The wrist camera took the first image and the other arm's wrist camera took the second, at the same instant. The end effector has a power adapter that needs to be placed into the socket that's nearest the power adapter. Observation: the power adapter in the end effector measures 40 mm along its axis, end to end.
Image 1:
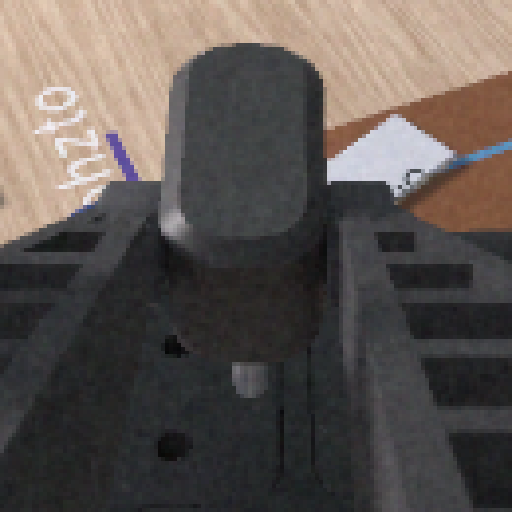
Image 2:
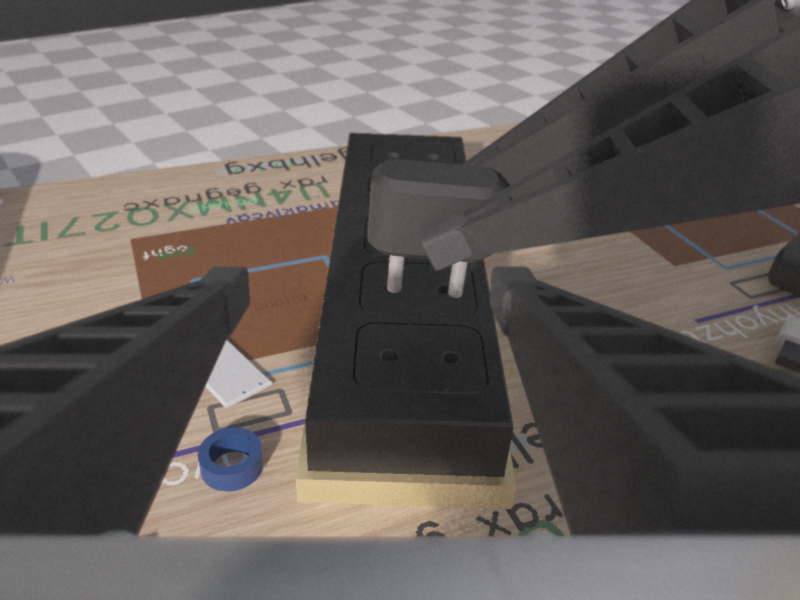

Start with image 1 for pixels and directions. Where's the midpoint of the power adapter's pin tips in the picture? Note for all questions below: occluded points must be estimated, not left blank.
[252, 331]
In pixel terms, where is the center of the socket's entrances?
[176, 392]
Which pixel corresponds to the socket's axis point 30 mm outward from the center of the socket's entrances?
[154, 262]
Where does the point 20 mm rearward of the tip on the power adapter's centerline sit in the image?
[248, 241]
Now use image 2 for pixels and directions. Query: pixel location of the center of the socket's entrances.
[420, 355]
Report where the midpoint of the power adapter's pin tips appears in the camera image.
[424, 292]
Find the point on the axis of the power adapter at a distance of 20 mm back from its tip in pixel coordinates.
[431, 235]
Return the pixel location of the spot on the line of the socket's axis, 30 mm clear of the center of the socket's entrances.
[426, 275]
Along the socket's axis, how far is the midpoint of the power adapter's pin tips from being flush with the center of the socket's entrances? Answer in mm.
15 mm
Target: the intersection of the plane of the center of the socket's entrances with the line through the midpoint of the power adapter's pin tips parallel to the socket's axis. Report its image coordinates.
[421, 330]
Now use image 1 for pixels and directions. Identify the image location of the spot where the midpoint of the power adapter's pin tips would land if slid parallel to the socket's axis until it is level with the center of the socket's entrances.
[257, 393]
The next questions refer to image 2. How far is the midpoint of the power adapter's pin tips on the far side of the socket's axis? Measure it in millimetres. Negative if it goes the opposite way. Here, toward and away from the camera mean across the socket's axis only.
12
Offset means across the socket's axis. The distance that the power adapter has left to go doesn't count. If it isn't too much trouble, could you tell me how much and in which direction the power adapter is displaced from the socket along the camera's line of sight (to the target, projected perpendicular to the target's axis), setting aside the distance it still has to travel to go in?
12 mm away from the camera
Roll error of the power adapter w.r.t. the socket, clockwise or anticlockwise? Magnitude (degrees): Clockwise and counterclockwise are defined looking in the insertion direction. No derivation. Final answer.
1° clockwise
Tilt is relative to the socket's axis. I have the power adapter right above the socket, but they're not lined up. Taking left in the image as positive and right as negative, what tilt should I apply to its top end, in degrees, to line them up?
2°
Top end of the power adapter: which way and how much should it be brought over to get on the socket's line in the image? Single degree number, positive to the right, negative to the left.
-2°
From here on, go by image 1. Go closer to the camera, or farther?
Farther.
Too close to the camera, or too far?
Too close.
